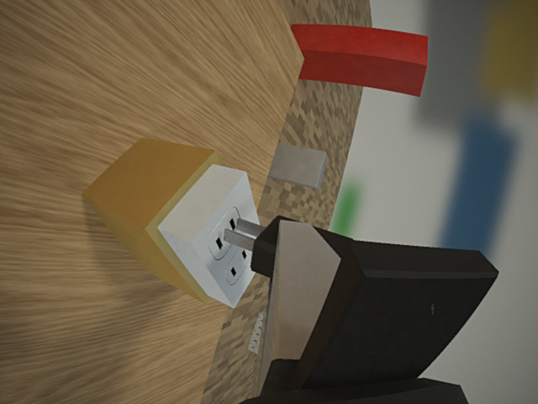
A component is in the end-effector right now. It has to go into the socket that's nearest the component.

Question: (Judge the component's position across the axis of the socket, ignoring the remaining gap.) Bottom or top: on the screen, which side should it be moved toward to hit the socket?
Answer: bottom
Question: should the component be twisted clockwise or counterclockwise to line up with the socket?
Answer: counterclockwise
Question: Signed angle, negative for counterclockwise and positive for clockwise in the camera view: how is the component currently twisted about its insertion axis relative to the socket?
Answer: 26°
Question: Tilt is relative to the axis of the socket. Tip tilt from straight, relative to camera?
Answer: 7° toward the camera.
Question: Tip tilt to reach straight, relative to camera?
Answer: 7° away from the camera.
